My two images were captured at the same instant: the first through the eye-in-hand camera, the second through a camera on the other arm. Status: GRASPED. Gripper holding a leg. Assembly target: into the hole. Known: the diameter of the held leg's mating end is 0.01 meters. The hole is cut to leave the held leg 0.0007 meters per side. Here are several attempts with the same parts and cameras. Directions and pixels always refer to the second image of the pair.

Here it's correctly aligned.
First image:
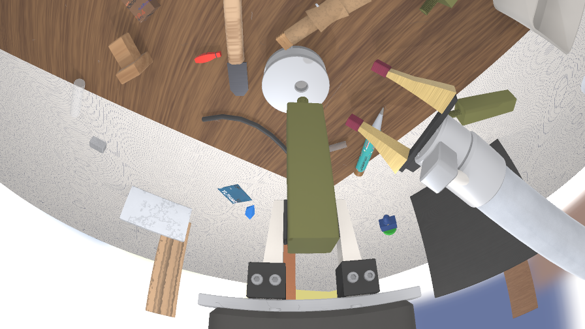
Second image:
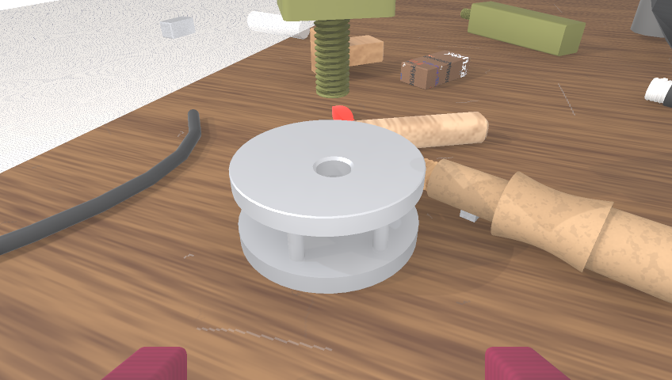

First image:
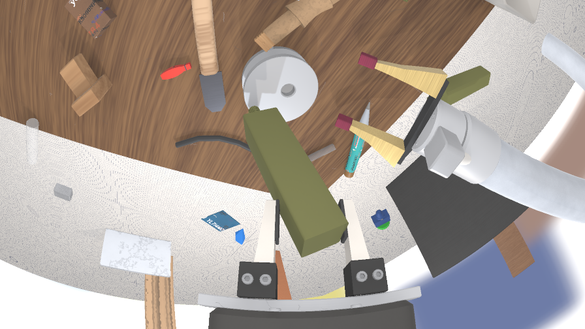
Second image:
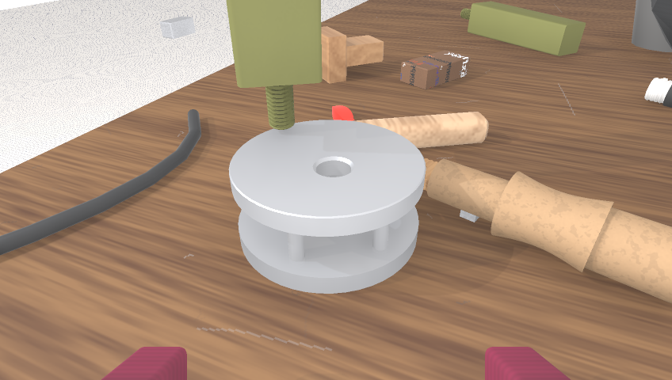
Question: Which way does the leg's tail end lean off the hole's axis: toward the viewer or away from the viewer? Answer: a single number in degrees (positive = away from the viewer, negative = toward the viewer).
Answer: -9

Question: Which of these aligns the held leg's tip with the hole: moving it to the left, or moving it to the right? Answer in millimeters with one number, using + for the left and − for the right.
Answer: -17

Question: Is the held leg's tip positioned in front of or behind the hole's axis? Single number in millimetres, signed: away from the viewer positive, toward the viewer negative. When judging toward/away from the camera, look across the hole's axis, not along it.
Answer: 29

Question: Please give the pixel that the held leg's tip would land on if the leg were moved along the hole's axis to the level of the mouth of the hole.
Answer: (282, 129)

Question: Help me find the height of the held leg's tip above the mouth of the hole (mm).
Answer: 3

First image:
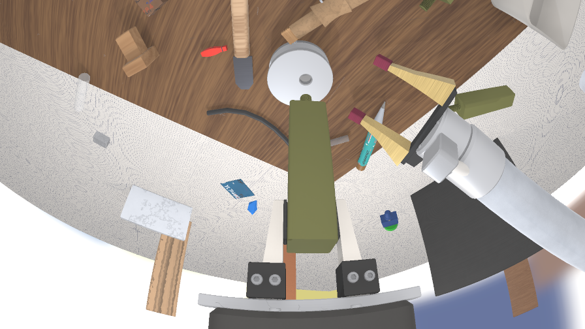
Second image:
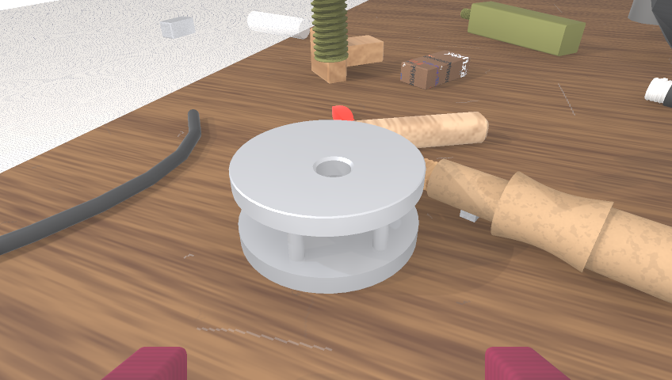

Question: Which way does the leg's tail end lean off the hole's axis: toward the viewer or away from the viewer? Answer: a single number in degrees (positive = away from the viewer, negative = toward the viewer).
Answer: 1

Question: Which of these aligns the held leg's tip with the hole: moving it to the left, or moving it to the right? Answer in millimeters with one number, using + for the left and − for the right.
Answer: 0

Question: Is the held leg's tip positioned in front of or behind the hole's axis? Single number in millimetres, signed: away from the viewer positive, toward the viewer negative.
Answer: 2

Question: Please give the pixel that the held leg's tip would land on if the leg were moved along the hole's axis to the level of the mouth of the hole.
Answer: (332, 163)

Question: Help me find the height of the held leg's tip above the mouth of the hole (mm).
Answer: 34

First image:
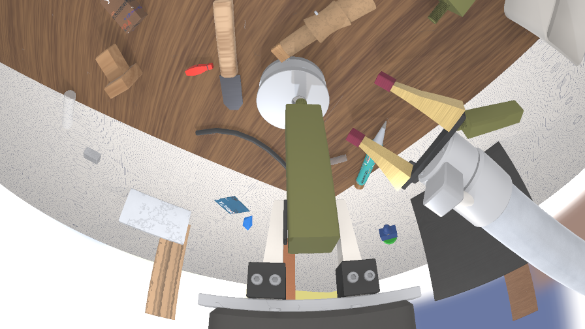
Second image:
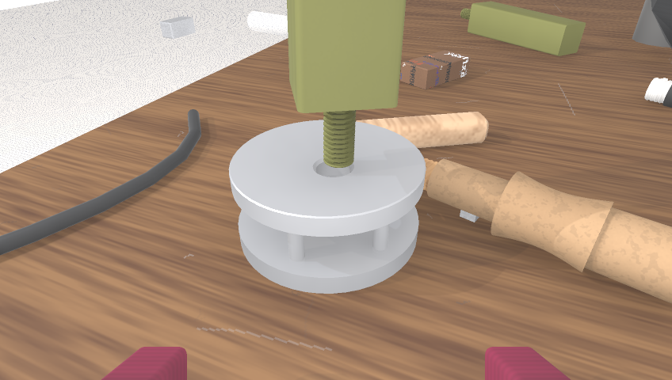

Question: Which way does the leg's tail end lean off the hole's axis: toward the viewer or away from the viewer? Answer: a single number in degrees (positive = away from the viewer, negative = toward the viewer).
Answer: -1

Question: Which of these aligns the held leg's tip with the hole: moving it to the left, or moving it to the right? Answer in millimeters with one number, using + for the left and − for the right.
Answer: 2

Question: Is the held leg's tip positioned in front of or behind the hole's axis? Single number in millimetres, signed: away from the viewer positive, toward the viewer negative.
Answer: -1

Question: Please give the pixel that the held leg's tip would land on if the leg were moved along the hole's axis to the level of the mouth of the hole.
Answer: (338, 168)

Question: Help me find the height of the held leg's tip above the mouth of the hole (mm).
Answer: 3

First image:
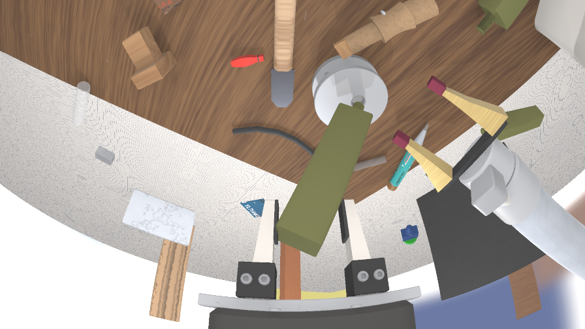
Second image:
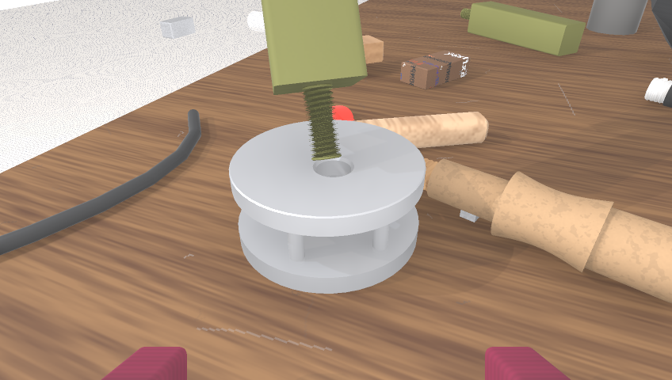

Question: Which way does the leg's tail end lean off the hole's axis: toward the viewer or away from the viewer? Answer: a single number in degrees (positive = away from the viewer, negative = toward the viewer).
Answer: 25

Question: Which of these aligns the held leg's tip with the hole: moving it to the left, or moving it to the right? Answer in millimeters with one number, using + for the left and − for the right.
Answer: -2

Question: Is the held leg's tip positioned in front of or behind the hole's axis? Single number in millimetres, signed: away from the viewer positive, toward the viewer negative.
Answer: 0

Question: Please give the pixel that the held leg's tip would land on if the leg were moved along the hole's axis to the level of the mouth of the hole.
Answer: (326, 167)

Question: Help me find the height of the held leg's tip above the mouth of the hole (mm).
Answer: 3
